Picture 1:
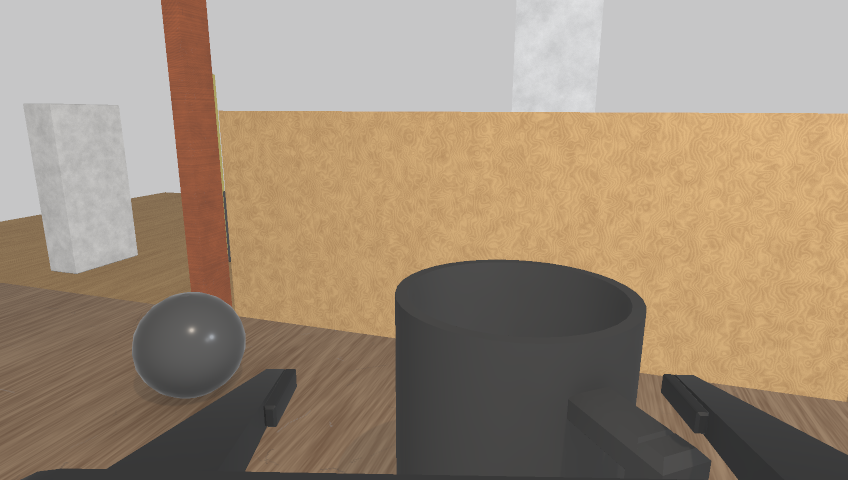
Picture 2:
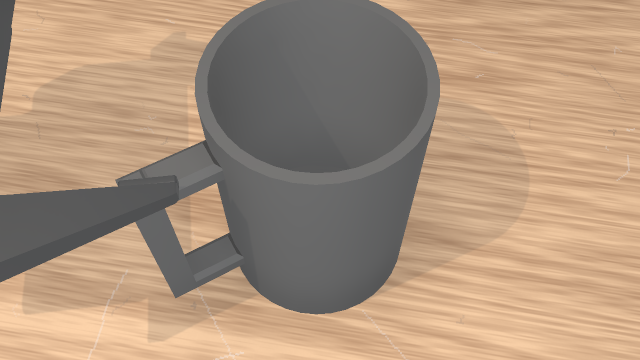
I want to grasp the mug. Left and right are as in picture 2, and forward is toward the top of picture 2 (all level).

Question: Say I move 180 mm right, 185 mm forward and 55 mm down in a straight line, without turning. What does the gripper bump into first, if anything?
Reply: The mug
